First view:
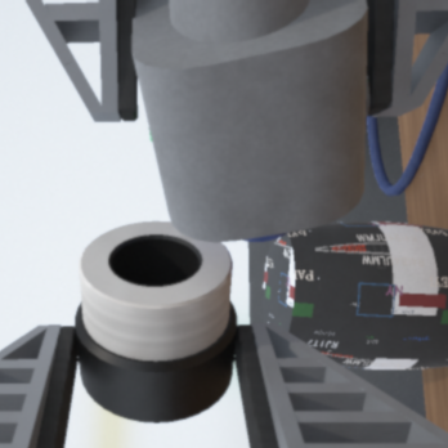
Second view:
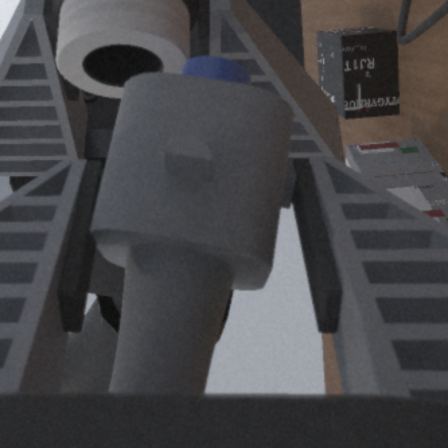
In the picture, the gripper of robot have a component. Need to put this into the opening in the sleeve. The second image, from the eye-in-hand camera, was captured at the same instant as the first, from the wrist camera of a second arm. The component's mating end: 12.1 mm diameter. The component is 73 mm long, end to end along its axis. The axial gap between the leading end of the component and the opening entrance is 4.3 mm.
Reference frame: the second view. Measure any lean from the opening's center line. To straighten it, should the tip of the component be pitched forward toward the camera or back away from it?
The tip should be pitched back away from the camera.
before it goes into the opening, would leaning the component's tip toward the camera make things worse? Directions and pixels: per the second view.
yes
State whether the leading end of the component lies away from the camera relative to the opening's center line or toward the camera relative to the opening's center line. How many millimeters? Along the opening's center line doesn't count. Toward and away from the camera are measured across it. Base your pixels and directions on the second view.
Toward, 5.3 mm
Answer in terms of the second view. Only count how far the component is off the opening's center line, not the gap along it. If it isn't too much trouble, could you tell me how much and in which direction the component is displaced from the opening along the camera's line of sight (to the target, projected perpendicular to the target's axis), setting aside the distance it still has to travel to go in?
5.3 mm toward the camera
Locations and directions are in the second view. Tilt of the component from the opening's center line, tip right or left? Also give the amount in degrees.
Right, 10.7°
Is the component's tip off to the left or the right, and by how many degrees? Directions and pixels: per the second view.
The right, 10.7°
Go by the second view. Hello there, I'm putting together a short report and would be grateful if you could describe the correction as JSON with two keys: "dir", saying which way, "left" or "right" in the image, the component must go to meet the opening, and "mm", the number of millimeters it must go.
{"dir": "left", "mm": 16.7}
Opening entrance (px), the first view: (155, 259)
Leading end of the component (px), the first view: (261, 219)
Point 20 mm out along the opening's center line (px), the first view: (154, 139)
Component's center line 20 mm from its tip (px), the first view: (248, 102)
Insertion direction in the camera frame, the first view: [0.03, 0.79, 0.62]
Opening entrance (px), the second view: (123, 66)
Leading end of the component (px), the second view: (217, 72)
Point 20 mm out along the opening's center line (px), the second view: (118, 167)
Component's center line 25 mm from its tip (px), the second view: (191, 210)
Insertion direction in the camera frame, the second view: [0.01, -0.90, 0.44]
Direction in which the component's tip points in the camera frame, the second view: [0.20, -0.92, 0.35]
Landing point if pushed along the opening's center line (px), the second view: (216, 51)
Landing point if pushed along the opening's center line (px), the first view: (259, 242)
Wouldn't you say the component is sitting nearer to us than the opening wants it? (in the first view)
No
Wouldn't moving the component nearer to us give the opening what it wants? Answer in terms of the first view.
Yes
